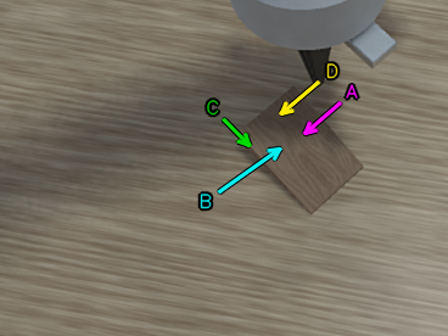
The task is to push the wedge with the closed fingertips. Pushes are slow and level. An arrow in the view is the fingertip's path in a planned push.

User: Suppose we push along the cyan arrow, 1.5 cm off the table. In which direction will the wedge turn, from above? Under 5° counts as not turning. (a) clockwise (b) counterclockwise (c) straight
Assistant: c
